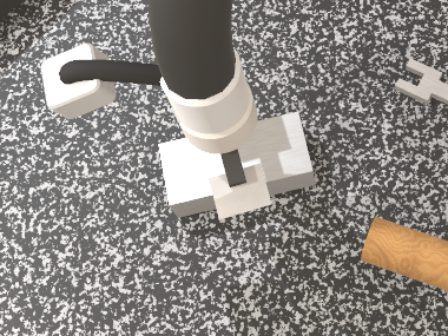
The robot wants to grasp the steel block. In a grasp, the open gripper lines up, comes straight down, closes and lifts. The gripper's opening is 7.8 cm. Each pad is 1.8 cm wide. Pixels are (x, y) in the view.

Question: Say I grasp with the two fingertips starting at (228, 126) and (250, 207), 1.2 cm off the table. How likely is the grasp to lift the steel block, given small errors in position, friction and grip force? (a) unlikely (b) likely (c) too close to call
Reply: c
